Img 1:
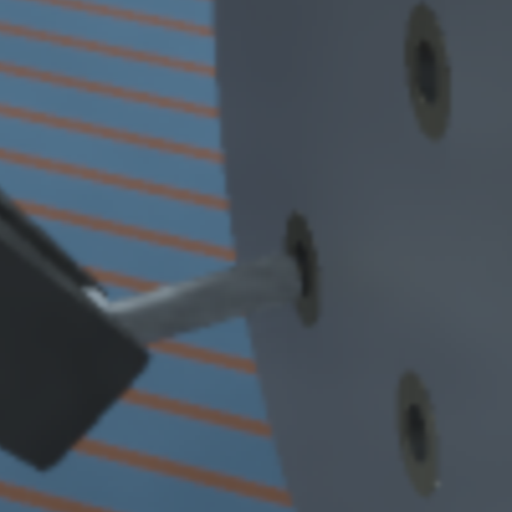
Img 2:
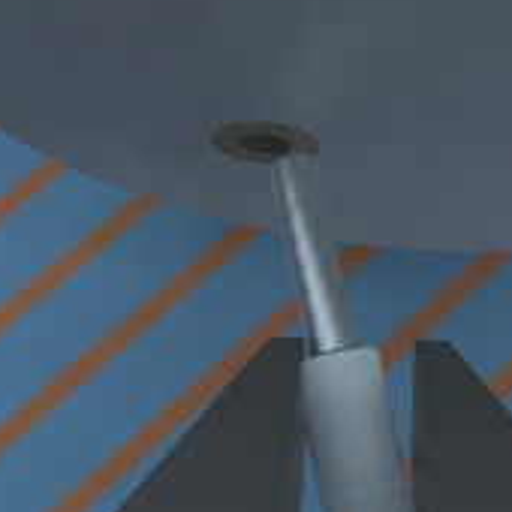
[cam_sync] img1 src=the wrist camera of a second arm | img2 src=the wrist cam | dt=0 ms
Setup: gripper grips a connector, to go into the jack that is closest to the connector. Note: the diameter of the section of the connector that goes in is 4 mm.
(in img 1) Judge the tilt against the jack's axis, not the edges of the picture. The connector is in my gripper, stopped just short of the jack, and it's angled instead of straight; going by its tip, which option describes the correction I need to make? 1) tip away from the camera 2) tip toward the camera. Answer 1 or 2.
2
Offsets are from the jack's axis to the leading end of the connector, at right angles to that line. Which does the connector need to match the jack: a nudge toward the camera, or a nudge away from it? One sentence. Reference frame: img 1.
It needs a nudge away from the camera.
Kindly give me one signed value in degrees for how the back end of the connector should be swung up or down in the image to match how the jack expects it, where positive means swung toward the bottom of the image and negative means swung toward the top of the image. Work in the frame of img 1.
-8°
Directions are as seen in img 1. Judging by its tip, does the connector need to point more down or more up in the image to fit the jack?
down
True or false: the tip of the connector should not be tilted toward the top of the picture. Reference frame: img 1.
True
